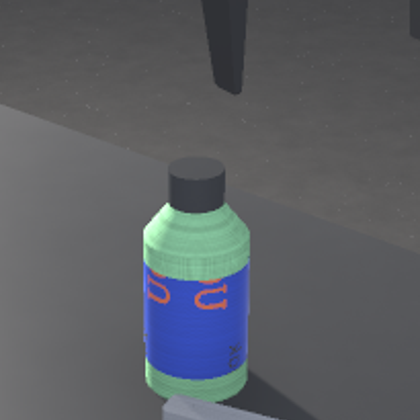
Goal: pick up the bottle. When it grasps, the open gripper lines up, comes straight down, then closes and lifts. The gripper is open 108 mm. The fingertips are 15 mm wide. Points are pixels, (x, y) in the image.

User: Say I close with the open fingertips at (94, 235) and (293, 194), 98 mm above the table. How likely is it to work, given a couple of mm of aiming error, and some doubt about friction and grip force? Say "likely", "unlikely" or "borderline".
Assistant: likely
